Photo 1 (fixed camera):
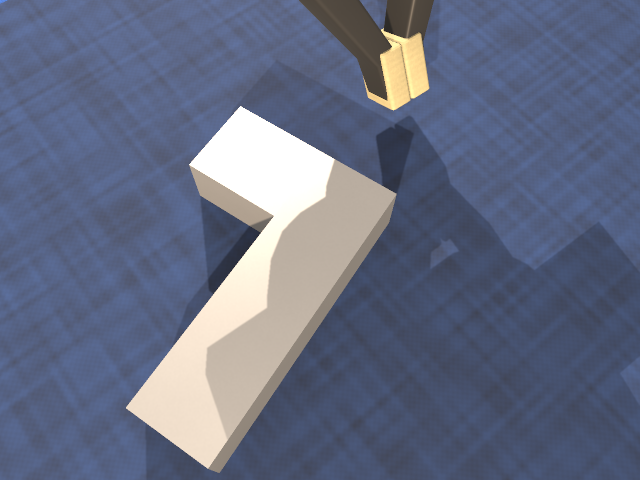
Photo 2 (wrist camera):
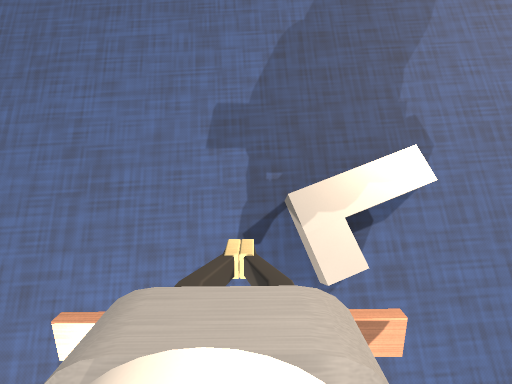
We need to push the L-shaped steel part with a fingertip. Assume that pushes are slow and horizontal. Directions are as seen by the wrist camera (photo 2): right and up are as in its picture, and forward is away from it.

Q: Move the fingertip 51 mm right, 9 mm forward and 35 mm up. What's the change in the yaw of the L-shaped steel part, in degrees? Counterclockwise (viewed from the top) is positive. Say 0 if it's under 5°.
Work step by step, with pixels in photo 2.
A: The push goes from (241, 250) to (314, 196).
In photo 2, it goes mostly right.
The center of mass is at (351, 205).
The push's line passes above the center of mass.
Pushing right, above the center of mass, turns it clockwise.
Answer: -15

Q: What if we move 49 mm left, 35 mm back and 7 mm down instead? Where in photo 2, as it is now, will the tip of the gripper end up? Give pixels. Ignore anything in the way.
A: (143, 279)
